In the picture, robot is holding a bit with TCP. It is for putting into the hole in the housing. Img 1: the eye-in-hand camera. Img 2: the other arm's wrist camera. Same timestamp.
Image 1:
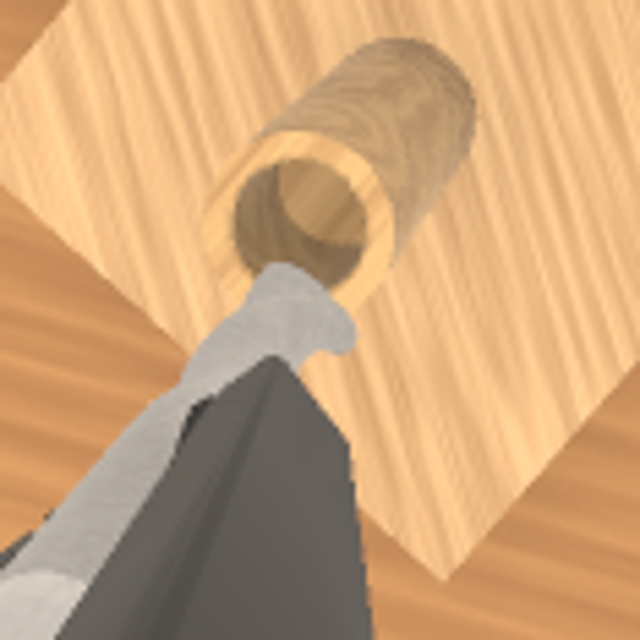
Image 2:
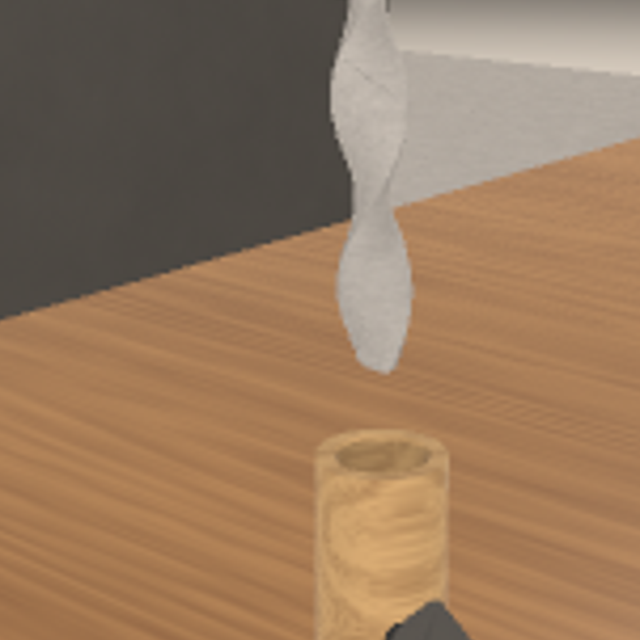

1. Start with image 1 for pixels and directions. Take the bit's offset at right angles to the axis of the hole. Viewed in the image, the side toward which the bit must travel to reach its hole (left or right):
Left
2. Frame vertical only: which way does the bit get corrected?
Toward the top
